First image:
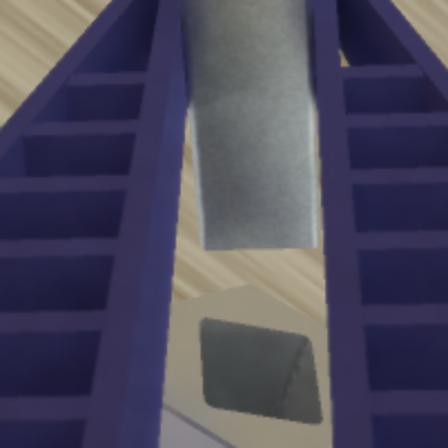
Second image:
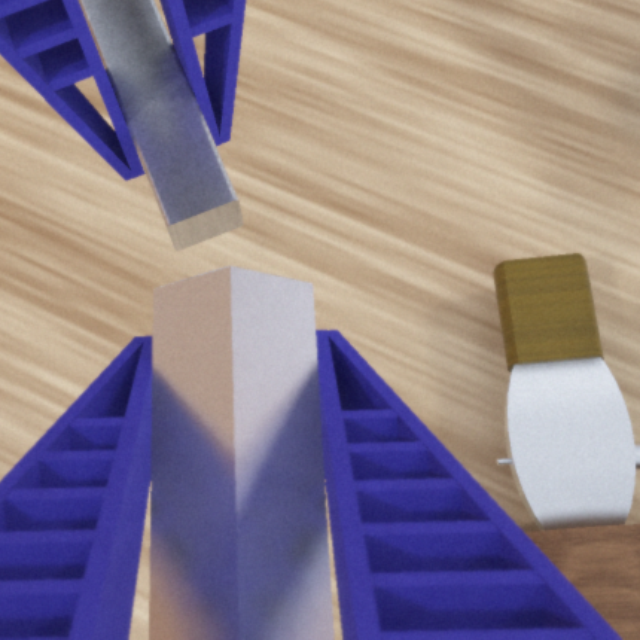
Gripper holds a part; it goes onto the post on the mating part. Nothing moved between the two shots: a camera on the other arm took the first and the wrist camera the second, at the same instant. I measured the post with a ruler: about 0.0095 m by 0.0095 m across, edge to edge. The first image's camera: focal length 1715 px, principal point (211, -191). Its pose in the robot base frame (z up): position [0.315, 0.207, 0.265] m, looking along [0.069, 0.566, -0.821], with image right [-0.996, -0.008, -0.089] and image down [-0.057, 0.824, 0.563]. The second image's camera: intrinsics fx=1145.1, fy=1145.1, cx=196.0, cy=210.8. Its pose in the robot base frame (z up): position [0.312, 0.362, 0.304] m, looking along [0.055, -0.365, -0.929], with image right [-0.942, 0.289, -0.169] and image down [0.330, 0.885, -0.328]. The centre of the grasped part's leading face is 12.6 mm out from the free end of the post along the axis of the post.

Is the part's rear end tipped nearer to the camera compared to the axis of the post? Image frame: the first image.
Yes

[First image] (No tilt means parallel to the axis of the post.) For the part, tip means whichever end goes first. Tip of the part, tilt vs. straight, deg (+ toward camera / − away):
-7°

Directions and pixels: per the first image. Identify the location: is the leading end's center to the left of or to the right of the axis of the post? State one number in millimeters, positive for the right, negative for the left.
-0.8

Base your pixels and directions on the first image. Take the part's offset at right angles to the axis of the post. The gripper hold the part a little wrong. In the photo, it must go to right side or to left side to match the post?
Right side

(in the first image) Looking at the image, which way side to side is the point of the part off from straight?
Right

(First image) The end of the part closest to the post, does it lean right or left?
It leans right.

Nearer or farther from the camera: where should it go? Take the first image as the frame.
farther

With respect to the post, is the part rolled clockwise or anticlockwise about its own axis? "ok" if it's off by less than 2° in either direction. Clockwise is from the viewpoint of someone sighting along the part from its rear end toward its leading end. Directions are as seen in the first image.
Clockwise

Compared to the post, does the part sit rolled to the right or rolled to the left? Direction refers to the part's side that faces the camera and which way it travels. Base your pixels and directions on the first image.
Right
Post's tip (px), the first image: (260, 203)
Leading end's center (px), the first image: (259, 369)
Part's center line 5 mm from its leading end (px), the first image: (242, 413)
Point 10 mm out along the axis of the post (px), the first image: (264, 287)
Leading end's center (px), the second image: (234, 303)
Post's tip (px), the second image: (206, 226)
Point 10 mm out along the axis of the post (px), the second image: (235, 296)
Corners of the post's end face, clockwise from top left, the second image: (166, 227), (238, 198), (244, 225), (175, 252)
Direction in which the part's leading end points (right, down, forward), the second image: [-0.01, -0.88, 0.48]
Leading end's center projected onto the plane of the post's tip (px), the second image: (196, 210)
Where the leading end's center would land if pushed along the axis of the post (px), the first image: (252, 265)
